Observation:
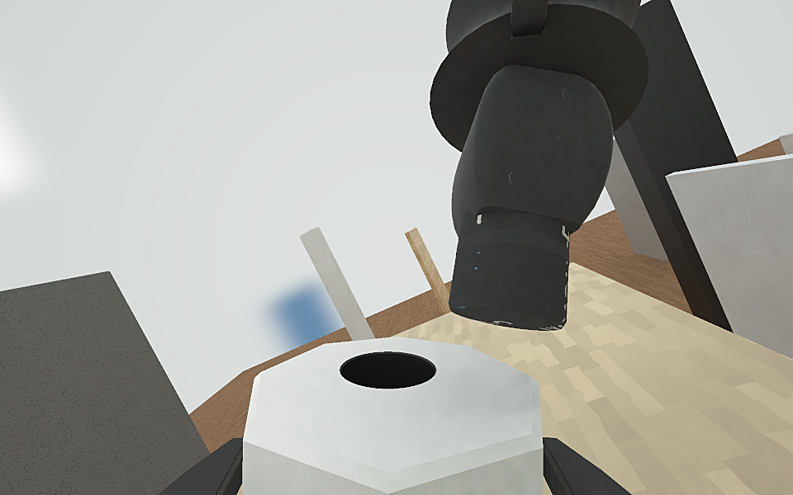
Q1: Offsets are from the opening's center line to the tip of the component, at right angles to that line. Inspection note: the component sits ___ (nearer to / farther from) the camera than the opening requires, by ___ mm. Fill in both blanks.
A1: Nearer to, 14.6 mm

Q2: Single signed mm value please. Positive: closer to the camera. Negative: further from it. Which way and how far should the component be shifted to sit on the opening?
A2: -14.6

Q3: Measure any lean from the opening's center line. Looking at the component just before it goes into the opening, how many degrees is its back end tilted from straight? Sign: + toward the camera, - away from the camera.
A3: -19.4°

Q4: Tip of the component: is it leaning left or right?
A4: Left.

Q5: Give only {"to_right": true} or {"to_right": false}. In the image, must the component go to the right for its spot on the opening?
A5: {"to_right": false}

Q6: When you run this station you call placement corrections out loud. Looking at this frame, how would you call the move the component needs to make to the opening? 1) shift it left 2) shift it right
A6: 1

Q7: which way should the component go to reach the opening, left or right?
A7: left
